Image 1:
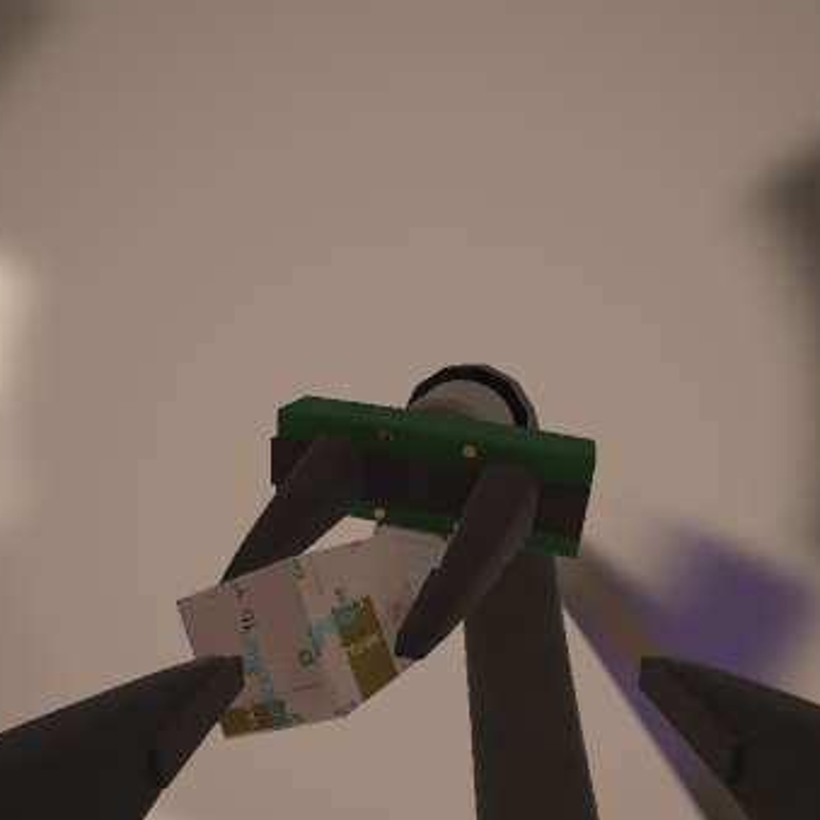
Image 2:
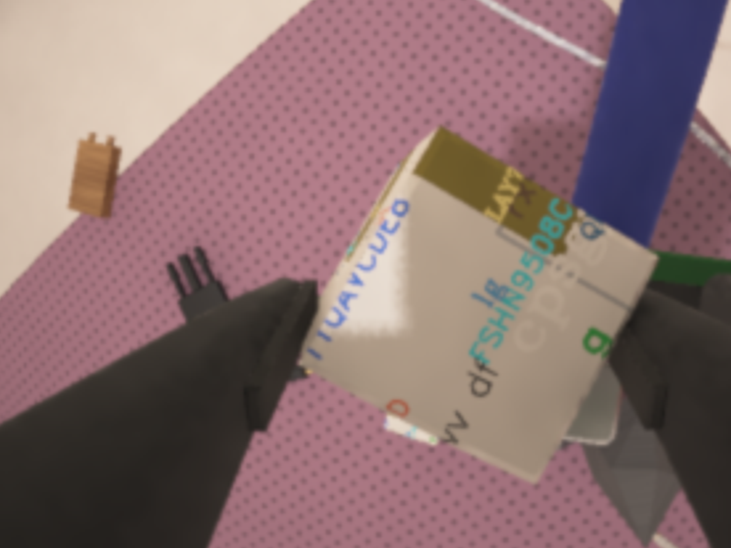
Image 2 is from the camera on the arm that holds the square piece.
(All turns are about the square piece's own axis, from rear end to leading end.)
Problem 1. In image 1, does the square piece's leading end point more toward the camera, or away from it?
toward

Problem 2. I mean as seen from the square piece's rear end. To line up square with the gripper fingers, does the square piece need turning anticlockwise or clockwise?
anticlockwise

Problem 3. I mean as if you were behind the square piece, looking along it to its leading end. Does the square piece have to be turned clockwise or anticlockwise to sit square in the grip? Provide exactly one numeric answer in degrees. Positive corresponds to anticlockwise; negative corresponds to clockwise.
+30

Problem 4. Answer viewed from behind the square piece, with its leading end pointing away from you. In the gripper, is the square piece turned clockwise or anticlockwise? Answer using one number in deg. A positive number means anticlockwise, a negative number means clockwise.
-30
